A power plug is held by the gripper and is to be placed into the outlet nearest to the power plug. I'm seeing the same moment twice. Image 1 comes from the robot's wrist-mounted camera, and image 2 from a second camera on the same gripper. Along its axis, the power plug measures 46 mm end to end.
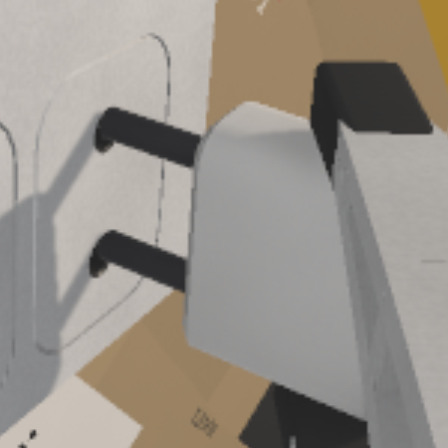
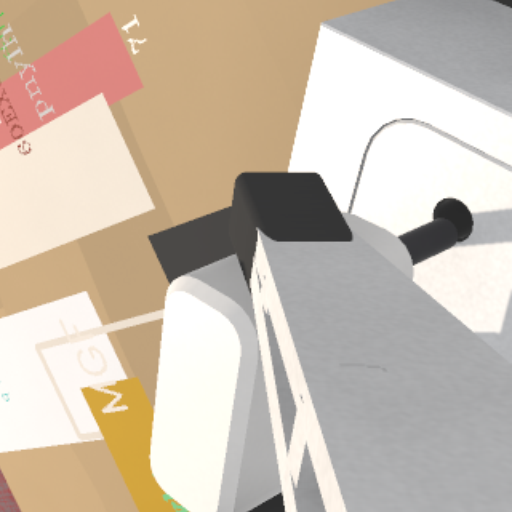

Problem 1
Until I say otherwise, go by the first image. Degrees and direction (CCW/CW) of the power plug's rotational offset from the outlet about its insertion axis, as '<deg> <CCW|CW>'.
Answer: 5 CCW

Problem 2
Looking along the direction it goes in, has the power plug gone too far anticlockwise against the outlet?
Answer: Yes

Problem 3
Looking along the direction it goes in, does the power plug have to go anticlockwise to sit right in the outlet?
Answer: No

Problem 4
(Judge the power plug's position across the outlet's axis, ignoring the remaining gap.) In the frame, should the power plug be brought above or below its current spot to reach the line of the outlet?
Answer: Below

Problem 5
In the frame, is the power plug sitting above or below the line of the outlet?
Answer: Above

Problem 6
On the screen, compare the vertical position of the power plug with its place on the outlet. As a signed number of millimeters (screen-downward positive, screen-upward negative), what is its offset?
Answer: -1.4 mm

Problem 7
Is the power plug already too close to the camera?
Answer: Yes

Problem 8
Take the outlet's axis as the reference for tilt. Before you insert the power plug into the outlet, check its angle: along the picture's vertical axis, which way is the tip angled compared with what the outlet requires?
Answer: Up
